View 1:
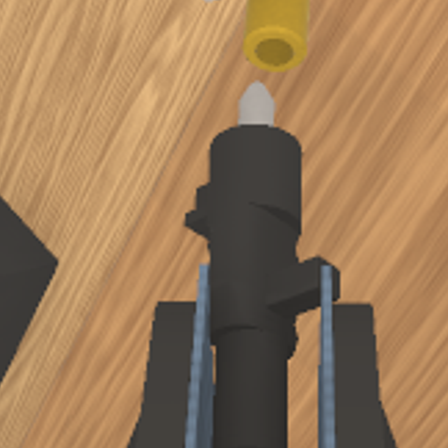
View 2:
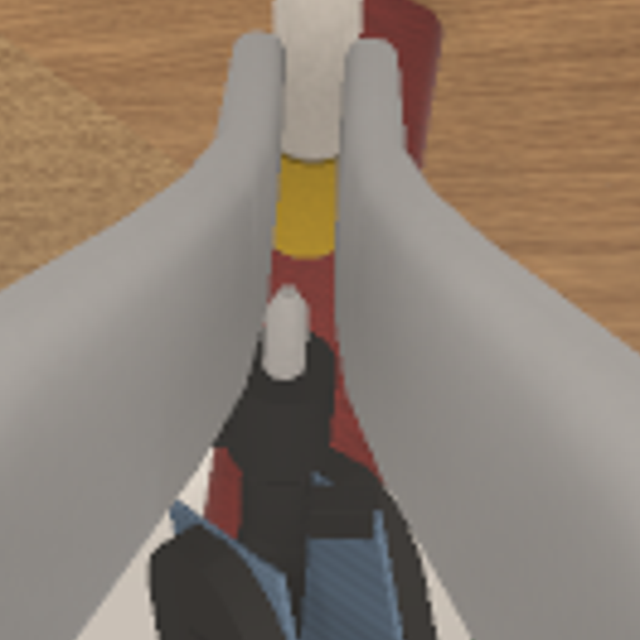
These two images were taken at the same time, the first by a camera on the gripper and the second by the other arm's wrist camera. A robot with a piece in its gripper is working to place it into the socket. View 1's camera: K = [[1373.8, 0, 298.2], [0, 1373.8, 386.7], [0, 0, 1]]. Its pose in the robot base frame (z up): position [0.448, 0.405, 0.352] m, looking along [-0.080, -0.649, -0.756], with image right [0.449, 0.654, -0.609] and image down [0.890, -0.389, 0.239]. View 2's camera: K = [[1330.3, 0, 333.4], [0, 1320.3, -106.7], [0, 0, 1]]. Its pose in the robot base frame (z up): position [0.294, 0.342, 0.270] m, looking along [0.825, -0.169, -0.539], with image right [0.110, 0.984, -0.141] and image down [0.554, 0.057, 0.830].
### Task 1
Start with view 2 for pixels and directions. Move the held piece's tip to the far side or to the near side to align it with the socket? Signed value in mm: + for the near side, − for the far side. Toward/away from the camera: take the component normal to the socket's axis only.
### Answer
-1

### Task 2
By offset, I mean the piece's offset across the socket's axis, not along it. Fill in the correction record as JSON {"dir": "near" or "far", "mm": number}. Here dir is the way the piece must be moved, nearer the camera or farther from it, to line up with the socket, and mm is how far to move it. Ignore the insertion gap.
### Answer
{"dir": "far", "mm": 1}
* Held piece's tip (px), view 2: [288, 291]
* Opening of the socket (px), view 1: [274, 52]
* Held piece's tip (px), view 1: [257, 86]
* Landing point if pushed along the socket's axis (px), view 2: [291, 243]
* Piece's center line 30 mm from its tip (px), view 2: [272, 537]

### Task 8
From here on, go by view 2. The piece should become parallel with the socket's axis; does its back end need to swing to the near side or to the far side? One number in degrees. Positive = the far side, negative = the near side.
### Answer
-4.9
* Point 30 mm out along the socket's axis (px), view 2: [288, 511]
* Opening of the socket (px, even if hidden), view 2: [304, 236]
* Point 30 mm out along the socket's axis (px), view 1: [255, 288]
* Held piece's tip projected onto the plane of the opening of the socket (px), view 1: [260, 51]
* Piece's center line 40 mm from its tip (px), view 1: [249, 439]
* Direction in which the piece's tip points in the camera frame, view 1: [0.00, -0.91, 0.42]
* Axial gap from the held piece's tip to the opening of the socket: 5 mm
